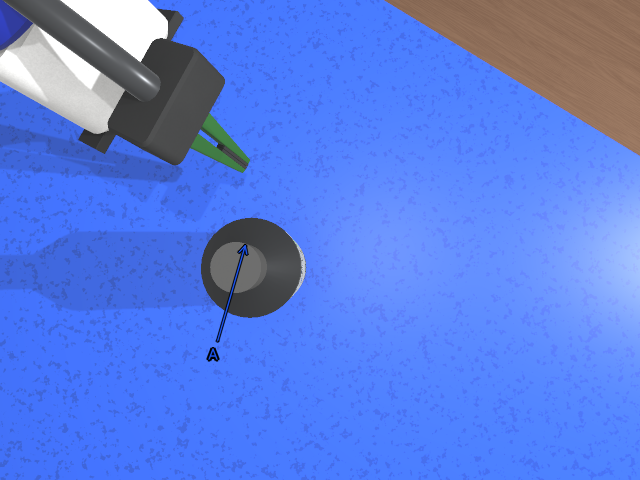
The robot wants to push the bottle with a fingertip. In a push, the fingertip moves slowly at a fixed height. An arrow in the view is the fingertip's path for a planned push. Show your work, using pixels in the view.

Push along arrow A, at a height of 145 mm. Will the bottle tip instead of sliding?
Center of mass: (261, 267)
Path: (217, 341) to (245, 245)
The push is 145 mm up, and the edge of the base is 33 mm past the center of mass.
Tipping takes table friction over about 0.2, and most tables have more.
Answer: Yes
